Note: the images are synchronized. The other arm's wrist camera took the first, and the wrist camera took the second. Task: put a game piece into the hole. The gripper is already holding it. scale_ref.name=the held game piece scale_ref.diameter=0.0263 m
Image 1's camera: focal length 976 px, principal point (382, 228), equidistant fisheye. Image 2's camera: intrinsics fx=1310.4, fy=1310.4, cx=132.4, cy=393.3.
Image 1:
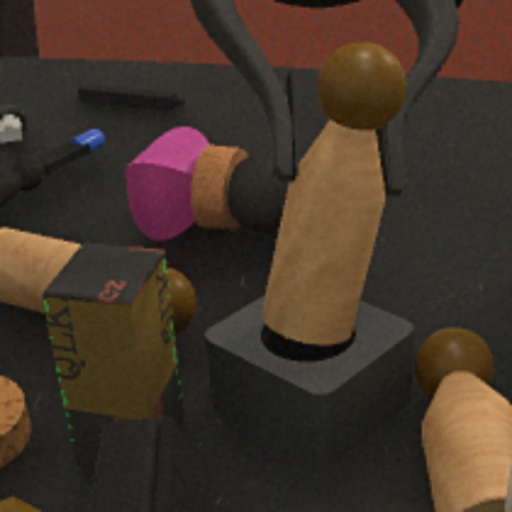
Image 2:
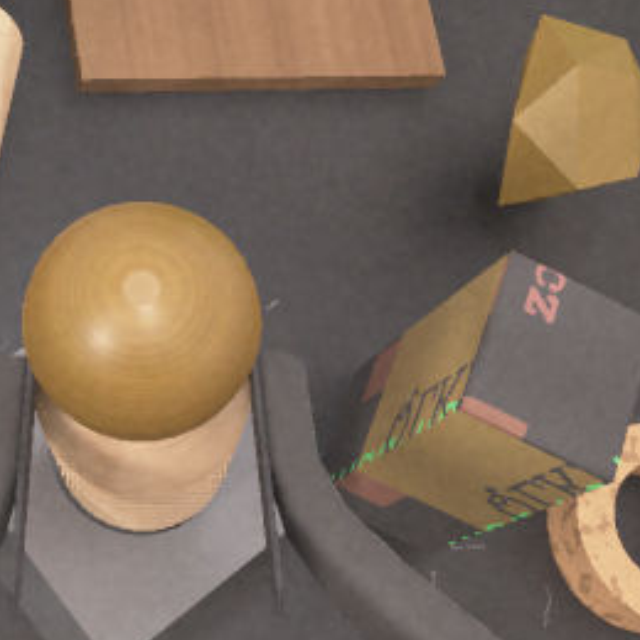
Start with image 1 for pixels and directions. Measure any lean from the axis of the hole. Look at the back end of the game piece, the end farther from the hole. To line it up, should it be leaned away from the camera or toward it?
Toward it
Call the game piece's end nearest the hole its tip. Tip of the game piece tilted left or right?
Left
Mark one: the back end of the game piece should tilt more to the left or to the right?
left
